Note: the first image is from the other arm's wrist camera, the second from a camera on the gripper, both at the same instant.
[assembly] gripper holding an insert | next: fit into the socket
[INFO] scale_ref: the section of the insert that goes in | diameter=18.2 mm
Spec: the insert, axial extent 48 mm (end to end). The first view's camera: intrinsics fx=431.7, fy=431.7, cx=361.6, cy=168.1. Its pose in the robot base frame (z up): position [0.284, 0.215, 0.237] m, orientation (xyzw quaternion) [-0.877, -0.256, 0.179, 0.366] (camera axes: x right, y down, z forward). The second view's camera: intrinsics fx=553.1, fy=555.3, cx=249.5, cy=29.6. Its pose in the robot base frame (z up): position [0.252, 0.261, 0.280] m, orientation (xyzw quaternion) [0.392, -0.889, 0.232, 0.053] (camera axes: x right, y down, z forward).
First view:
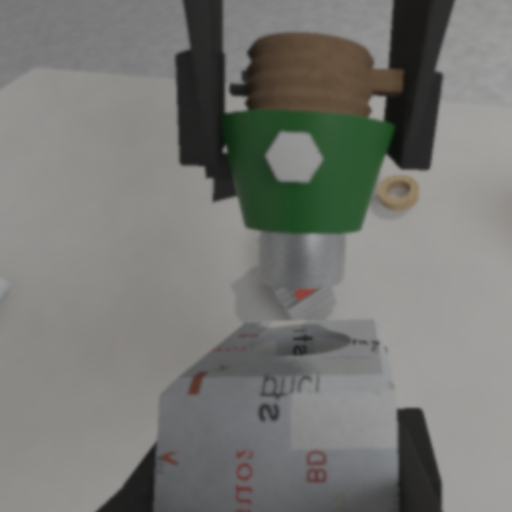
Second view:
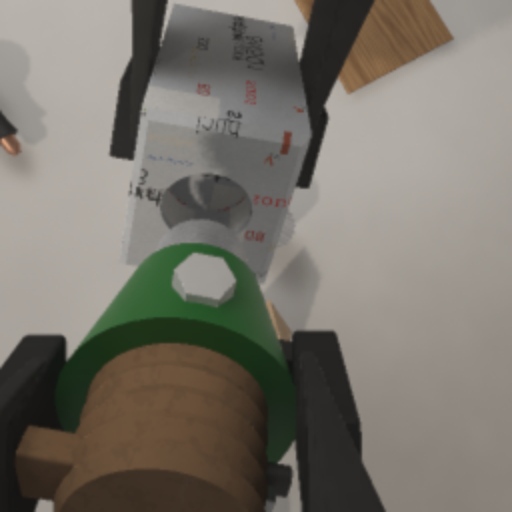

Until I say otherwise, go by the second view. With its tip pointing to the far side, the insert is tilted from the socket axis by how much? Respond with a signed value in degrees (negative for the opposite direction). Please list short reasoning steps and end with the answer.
Tip at (202, 254)
30 mm back along its center line: (180, 395)
If it were straight, that would be at (187, 409)
The difference has a component of 12.8 px to the near side
At about 3.95 px/mm, that's 12.8 / 3.95 = 3.2 mm
Its rear end leans asin(3.2 / 30) = 6° that way, so its tip points to the far side
=> 6
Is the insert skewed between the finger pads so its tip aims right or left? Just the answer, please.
right
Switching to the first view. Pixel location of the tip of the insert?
(301, 278)
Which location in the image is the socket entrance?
(301, 341)
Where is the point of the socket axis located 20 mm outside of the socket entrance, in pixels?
(301, 243)
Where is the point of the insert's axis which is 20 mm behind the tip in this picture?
(305, 183)
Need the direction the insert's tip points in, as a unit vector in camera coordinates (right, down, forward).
[-0.04, 1.00, -0.04]
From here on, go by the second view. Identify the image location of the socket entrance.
(206, 209)
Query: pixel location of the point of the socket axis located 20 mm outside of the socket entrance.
(199, 286)
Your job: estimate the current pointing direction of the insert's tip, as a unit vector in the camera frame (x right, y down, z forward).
[0.03, -0.33, 0.94]
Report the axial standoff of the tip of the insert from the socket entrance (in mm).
12.6
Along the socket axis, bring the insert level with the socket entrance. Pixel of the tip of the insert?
(206, 209)
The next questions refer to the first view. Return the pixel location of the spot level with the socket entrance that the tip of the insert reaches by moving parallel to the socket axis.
(301, 341)
